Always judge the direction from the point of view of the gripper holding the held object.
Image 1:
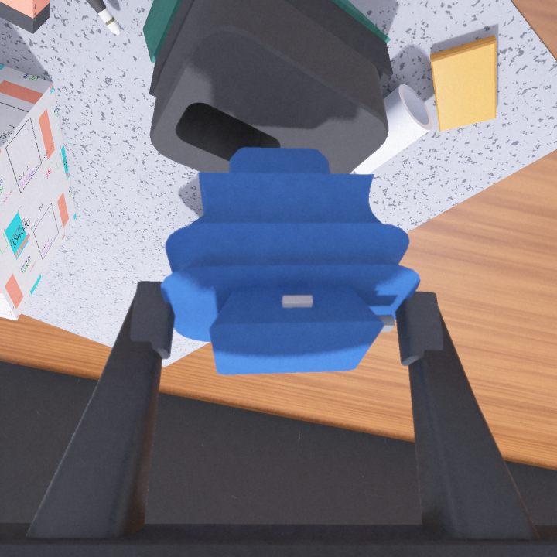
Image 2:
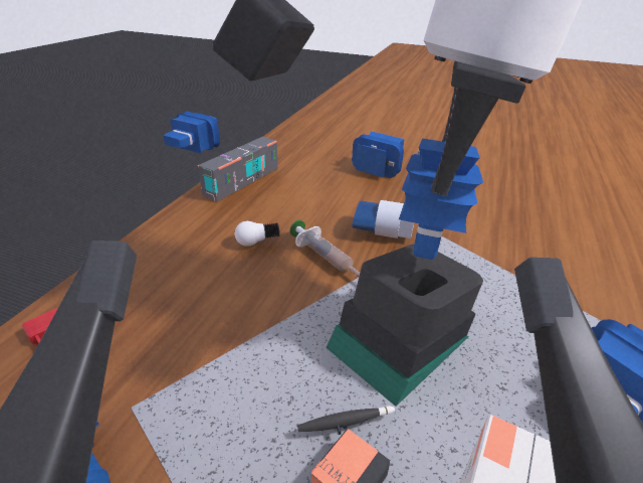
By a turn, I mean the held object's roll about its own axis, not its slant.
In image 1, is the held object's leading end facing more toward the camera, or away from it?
away
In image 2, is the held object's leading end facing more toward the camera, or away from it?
away
